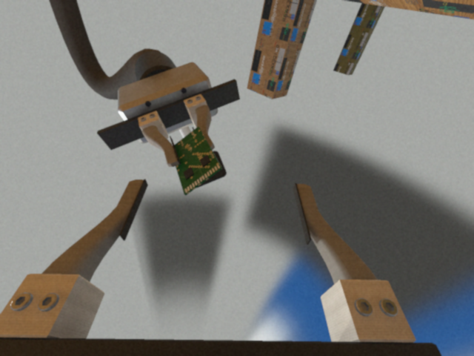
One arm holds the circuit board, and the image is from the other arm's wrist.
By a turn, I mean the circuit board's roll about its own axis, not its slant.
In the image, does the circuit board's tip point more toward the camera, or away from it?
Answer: toward

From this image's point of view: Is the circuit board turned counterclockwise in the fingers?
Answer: yes

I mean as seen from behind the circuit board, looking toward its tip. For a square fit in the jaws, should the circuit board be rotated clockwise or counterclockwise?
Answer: counterclockwise

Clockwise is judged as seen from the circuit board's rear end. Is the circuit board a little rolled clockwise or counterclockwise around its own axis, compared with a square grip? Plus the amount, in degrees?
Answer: clockwise, 18 deg

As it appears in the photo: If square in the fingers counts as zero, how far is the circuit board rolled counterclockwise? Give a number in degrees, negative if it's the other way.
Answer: 18
